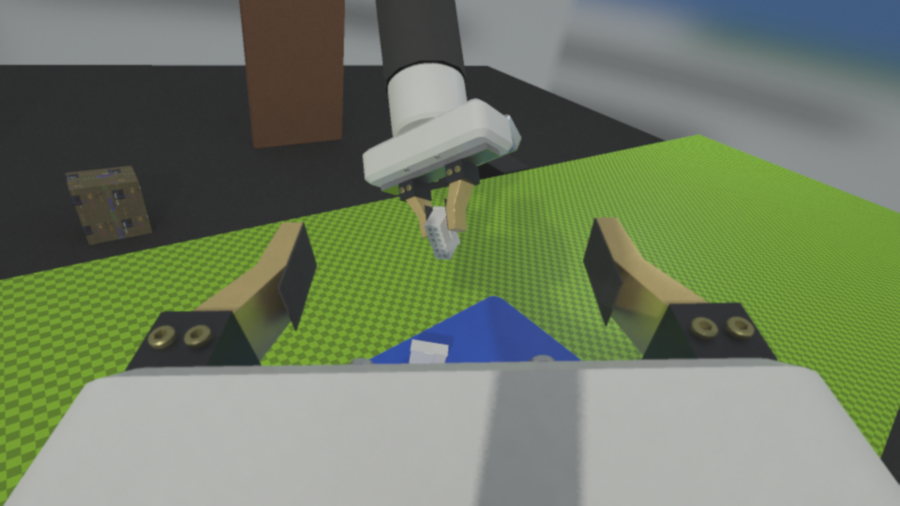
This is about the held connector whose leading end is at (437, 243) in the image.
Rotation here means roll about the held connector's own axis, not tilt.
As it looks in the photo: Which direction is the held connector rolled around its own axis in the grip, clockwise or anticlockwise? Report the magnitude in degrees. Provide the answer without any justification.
clockwise, 18 deg
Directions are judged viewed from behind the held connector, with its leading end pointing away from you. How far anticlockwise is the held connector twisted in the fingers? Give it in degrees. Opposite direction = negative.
+18
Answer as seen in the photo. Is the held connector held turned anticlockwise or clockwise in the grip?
clockwise
